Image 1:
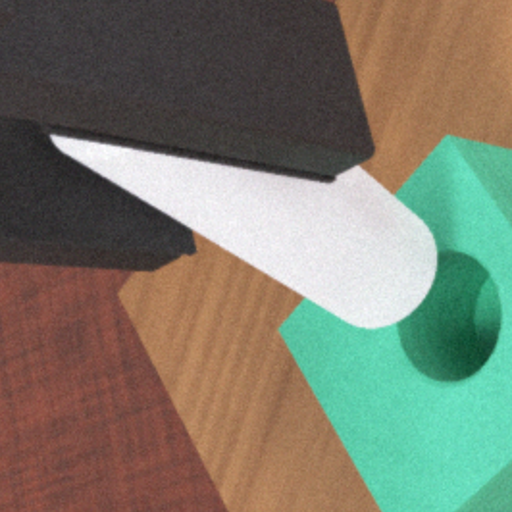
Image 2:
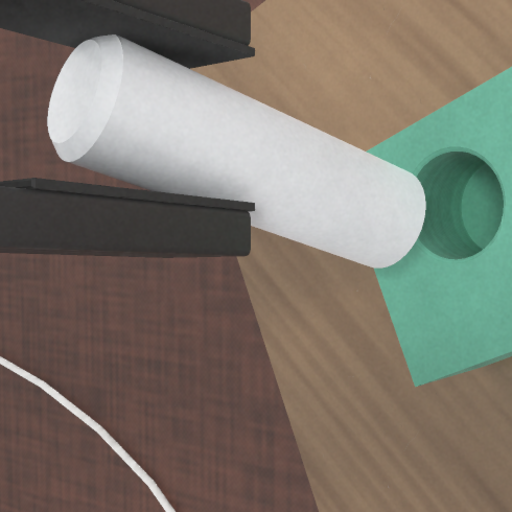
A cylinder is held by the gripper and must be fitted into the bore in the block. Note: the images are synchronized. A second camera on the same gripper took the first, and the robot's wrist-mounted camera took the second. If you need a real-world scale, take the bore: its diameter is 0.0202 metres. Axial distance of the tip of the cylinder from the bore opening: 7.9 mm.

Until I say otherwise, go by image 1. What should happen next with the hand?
Swing the cylinder's rear end 17° toward the bottom of the picture and 12° further from the camera, pivoting on its tip. Shift the cylinder 6.3 mm toward the bottom of the picture and 5.4 mm nearer to the camera. Then slide it straight in.

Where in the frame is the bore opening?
[444, 316]

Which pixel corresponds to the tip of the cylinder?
[385, 271]

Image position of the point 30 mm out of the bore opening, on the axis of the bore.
[305, 312]

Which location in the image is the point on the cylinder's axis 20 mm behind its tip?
[318, 223]

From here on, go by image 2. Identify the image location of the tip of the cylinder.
[394, 221]

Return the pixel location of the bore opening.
[452, 205]

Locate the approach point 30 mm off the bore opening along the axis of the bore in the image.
[359, 202]

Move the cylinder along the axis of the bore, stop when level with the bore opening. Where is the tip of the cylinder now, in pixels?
[417, 221]

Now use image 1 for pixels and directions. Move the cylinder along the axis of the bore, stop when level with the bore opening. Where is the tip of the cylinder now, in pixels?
[418, 274]

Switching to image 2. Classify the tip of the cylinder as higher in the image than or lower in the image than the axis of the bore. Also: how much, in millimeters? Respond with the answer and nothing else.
3.1 mm lower

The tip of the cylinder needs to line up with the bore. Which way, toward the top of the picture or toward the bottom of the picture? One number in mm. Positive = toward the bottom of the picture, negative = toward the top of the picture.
-3.1

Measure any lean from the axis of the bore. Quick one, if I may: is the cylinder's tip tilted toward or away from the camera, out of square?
Toward
